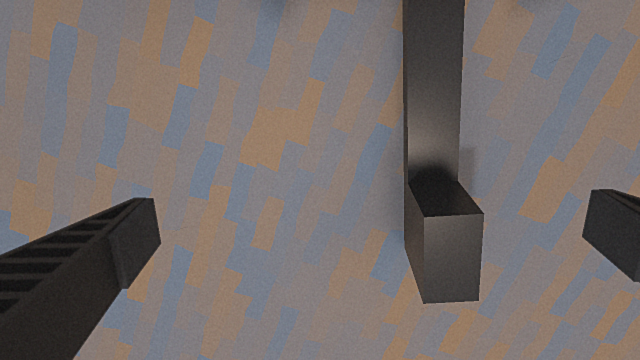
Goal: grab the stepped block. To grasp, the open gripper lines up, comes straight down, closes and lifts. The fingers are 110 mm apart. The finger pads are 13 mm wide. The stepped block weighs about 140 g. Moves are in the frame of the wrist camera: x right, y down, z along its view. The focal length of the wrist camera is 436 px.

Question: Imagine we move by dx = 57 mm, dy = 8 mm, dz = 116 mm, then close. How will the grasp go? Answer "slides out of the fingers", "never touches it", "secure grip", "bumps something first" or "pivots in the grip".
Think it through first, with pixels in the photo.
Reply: Open fingertips: [347, 216] and [558, 212]
Their height above the table: 60 mm
Way in: clear.
The fingers overlap it by 4 mm from their tips.
Width at the pads: 30 mm
Once gripped, the pads press on it head-on.
Weight: about 140 g
Center of mass: [435, 185], 4 mm horizontally from the middle of where it's gripped
The pads can hold that.
Answer: secure grip

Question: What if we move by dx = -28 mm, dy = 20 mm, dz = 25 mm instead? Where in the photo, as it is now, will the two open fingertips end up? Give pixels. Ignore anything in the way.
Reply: [99, 276] and [446, 271]
